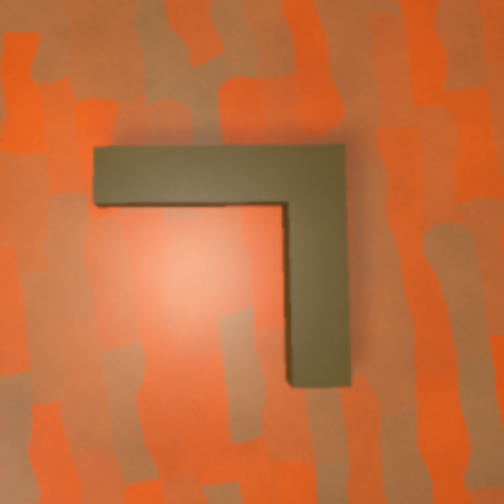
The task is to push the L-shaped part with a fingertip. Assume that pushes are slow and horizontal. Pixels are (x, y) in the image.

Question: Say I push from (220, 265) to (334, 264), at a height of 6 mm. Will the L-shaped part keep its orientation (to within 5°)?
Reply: No

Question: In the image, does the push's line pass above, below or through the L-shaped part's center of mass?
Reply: Below it

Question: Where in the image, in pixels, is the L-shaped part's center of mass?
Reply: (258, 225)
